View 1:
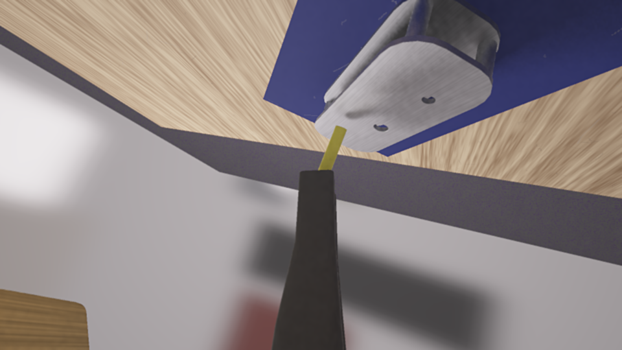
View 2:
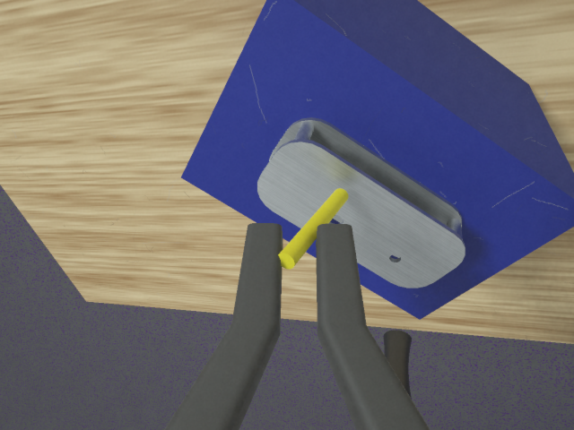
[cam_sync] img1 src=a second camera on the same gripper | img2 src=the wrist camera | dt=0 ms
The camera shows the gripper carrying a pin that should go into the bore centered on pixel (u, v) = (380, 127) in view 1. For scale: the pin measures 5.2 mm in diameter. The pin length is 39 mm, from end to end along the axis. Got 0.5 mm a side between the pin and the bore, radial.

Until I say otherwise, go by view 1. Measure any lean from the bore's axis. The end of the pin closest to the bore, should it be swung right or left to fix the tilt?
It should be swung left.

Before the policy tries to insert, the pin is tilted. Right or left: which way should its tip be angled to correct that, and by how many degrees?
Left, 5 degrees

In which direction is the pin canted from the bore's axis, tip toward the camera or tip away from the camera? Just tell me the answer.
toward
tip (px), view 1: [341, 127]
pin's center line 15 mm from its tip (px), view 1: [328, 161]
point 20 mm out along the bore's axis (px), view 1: [368, 171]
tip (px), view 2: [341, 195]
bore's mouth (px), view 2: [334, 221]
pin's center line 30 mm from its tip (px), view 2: [301, 242]
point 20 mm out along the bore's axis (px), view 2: [325, 259]
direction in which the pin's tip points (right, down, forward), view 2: [0.47, -0.48, 0.74]
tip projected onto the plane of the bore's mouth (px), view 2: [343, 187]
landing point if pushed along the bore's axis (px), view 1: [344, 118]

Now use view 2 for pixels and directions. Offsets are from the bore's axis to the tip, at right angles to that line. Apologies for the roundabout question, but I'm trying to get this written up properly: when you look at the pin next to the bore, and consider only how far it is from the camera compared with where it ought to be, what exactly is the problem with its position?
It's too close to the camera
